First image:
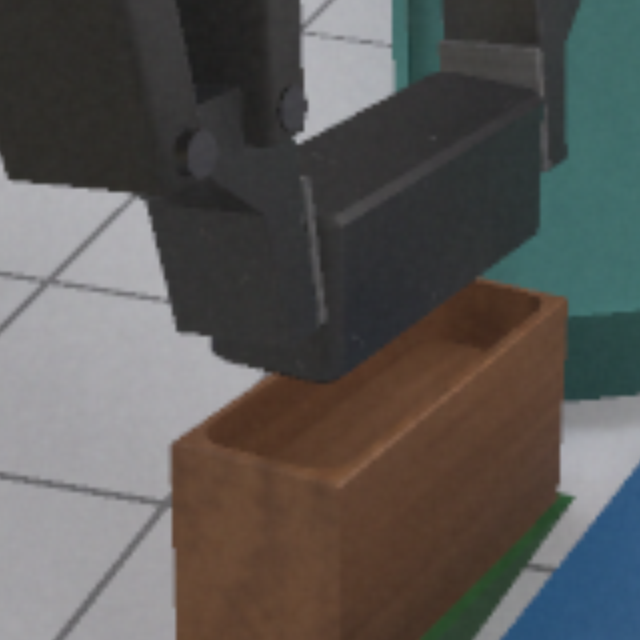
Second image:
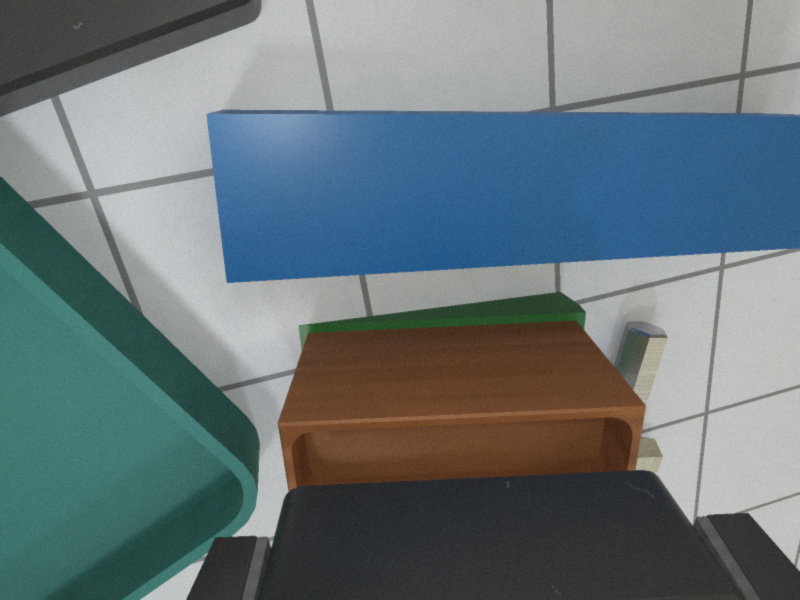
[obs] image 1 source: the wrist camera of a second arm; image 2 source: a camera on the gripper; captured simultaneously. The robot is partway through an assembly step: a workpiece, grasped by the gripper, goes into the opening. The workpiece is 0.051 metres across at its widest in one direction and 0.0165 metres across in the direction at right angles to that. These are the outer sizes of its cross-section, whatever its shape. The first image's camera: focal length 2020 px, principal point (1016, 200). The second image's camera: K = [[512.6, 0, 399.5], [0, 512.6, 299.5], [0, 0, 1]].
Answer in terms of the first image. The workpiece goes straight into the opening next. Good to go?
Yes. It's lined up and straight, so push it straight in.
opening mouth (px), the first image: (387, 362)
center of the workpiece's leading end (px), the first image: (388, 290)
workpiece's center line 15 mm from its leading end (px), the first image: (389, 176)
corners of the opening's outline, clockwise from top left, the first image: (190, 438), (430, 270), (552, 298), (334, 475)
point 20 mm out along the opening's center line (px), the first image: (389, 213)
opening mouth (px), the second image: (462, 472)
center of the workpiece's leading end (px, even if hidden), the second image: (471, 519)
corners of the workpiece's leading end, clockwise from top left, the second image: (289, 487), (653, 470), (638, 549), (302, 565)
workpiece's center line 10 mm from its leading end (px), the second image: (483, 583)
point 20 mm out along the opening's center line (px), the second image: (483, 584)
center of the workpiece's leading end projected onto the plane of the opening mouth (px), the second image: (461, 472)
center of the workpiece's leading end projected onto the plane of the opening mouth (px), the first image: (387, 362)
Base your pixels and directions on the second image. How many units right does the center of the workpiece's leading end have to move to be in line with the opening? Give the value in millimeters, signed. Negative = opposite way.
0.0
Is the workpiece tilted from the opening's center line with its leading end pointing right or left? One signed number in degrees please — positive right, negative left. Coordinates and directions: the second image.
0.0
